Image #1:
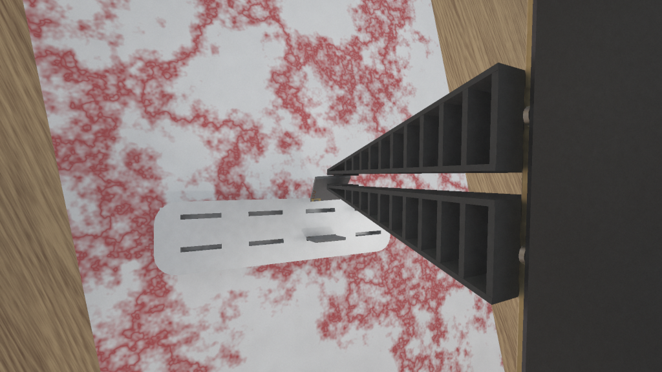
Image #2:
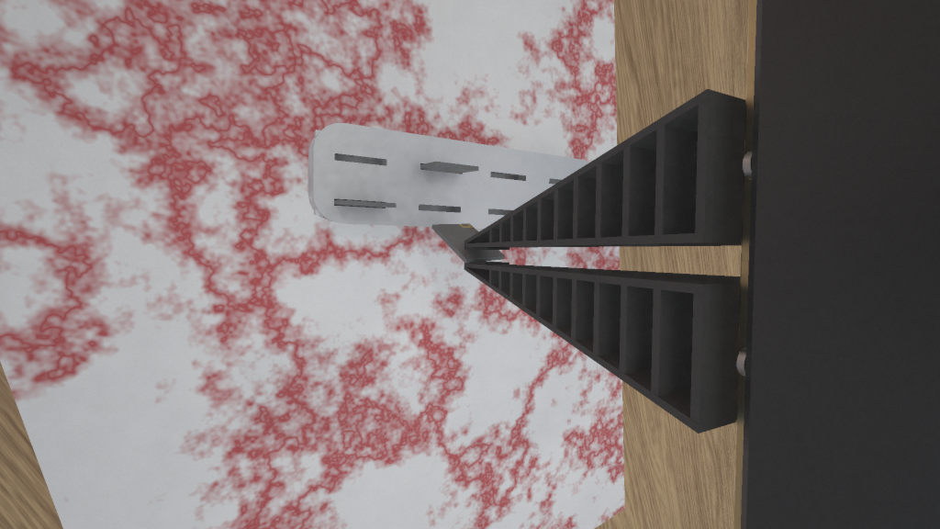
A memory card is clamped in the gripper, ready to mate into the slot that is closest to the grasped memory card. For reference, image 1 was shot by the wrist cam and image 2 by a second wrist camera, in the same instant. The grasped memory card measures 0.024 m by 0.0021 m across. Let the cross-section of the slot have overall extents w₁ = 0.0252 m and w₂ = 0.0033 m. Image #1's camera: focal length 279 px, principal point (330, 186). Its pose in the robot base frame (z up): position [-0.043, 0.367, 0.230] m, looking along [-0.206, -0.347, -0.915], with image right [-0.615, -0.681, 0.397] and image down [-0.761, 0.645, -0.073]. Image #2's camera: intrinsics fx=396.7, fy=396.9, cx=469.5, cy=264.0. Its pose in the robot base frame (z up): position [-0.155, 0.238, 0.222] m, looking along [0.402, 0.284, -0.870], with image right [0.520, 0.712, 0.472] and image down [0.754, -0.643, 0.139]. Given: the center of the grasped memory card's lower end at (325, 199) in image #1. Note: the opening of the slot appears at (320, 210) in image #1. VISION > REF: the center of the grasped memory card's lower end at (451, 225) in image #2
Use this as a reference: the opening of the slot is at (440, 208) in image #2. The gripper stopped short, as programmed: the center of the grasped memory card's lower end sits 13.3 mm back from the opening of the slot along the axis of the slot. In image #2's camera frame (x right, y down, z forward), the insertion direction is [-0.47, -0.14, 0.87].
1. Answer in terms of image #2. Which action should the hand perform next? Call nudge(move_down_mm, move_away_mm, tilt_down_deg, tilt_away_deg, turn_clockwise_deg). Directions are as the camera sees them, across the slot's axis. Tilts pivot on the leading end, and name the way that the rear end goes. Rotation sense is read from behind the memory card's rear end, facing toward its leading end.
nudge(-8.6, -0.9, -26, -12, 0)
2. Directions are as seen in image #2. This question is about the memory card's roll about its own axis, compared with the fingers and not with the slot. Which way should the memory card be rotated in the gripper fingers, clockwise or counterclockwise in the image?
Clockwise
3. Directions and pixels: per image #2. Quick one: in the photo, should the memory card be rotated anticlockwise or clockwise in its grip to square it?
It should be rotated clockwise in its grip.
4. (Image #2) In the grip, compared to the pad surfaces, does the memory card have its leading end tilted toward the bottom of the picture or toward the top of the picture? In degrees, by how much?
up, 32.5°
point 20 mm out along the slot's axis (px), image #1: (330, 210)
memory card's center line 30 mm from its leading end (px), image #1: (332, 178)
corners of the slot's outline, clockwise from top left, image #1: (305, 209), (334, 207), (335, 211), (305, 213)
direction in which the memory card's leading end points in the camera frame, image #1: [-0.17, 0.51, 0.85]
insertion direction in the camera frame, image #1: [-0.40, 0.07, 0.91]
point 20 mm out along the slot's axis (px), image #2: (456, 209)
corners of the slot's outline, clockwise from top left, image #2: (418, 204), (460, 206), (460, 212), (418, 210)
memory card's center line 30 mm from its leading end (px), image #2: (483, 257)
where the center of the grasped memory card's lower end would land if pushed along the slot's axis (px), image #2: (440, 224)
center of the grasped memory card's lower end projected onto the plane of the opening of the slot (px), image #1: (319, 199)
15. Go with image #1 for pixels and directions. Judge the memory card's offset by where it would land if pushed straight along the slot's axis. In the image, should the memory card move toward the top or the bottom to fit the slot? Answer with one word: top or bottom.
bottom
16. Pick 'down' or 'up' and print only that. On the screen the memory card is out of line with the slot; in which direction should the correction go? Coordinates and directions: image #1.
down
